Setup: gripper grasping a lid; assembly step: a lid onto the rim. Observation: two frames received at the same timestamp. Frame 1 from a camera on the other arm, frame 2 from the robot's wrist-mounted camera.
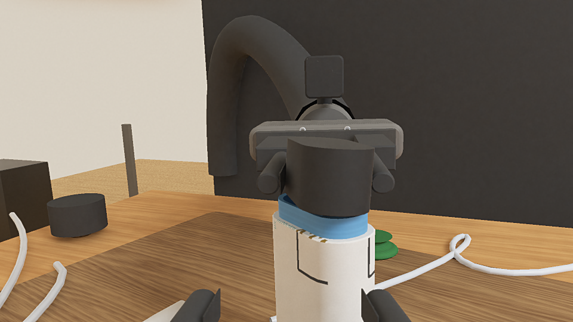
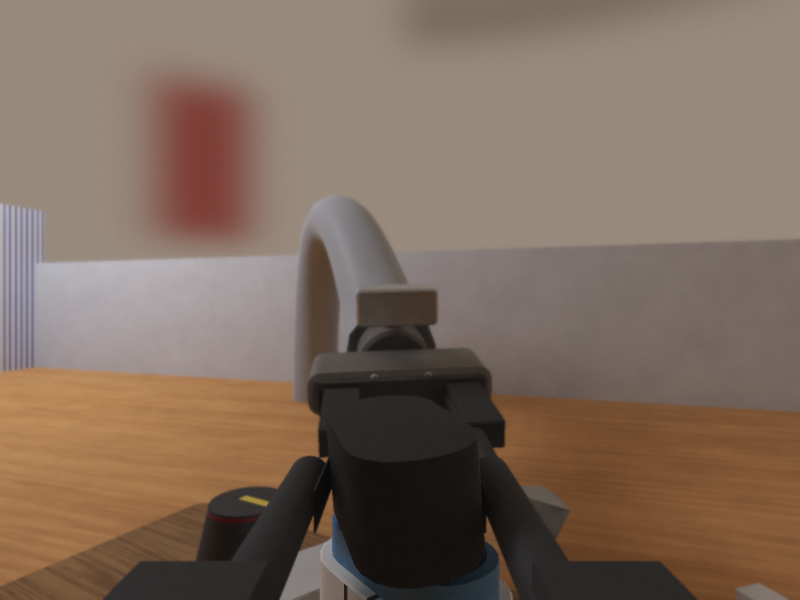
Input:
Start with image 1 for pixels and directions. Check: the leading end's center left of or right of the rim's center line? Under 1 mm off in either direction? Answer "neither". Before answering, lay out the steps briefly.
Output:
Leading end at (323, 199), rim at (320, 202)
Gap along the axis ≈ 2.1 mm
Pushed straight on, it lands at (323, 204)
Its miss has a component of 3.8 px right
Scale that way ≈ 2.04 px/mm
Offset = 3.8 / 2.04 = 1.9 mm
Final answer: Right
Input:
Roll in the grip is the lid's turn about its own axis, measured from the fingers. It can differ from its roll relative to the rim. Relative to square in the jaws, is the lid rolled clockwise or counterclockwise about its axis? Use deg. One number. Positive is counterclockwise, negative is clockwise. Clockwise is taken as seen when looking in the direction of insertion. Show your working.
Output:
Across its leading end, its midline runs from (291, 199) to (355, 199)
Square in the fingers, that would run from (290, 197) to (357, 202)
So it's rolled about 17° counterclockwise
Final answer: +17
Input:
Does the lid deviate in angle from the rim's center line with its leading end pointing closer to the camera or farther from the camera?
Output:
Closer
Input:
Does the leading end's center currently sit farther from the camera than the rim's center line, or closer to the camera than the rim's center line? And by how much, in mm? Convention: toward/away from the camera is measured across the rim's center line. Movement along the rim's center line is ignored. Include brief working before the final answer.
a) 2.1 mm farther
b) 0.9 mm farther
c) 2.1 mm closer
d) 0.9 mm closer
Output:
Image 1: leading end at (323, 199), rim at (320, 202)
Image 2: leading end at (401, 522), rim at (408, 533)
Let g be the gap along the axis, d the offset away from image 1's camera, and s the offset to the right in image 1
s ≈ 1.8 mm
In image 1 it looks 1.4 mm out along the axis: 0.96 g + 0.29 d = 1.4
In image 2 it looks 2.8 mm out along the axis: 0.91 g - 0.43 d - 0.01 s = 2.8
Solving: g = 2.1 mm, d = -2.1 mm
Final answer: c
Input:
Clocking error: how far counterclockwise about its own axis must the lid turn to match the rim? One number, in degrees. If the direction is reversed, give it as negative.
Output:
+20
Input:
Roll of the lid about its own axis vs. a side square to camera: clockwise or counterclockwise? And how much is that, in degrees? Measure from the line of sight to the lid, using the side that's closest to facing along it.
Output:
18° counterclockwise
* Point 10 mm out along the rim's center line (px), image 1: (319, 183)
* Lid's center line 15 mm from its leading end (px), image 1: (325, 169)
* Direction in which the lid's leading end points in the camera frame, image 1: [-0.05, 0.99, 0.14]
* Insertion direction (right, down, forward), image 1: [0.03, 0.98, 0.19]
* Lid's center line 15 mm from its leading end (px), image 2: (397, 469)
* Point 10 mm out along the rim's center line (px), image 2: (408, 496)
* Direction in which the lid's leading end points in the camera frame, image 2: [0.08, 1.00, 0.05]
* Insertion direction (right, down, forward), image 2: [0.00, 1.00, 0.00]
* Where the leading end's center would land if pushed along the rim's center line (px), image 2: (401, 530)
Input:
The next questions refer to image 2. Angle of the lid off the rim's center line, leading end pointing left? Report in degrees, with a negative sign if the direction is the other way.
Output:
-4
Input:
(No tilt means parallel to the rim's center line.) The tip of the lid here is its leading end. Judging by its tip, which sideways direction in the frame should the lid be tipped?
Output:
Left
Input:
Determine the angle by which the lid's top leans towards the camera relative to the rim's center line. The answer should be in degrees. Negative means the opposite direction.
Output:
+3
